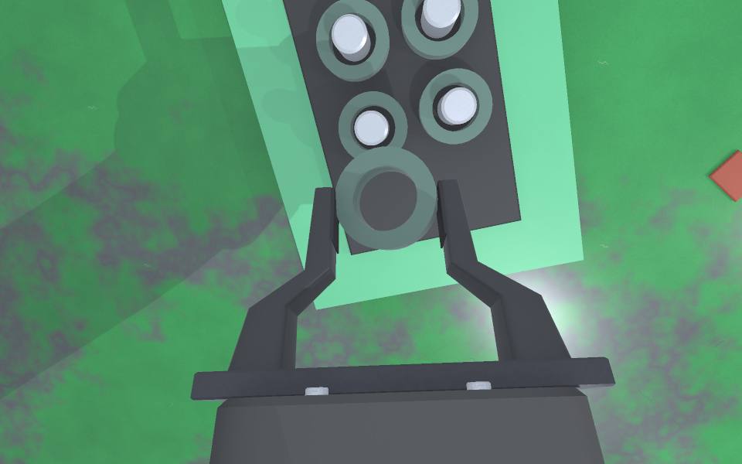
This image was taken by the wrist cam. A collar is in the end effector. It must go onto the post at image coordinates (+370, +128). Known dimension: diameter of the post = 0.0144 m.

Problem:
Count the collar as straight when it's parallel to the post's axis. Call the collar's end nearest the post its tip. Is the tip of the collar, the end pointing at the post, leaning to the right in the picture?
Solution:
Yes
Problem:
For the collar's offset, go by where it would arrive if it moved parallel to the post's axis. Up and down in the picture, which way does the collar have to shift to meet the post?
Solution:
Up
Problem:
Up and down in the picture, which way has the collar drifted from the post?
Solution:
Down
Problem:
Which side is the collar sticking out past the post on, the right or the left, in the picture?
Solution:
right
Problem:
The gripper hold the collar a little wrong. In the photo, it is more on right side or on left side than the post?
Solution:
Right side
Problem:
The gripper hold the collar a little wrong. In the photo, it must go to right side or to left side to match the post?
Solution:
Left side
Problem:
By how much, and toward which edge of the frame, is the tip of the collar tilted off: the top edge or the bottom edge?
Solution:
20° toward the bottom edge
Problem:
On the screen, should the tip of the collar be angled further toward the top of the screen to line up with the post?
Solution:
Yes
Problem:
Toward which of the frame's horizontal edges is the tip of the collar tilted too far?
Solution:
Toward the bottom edge
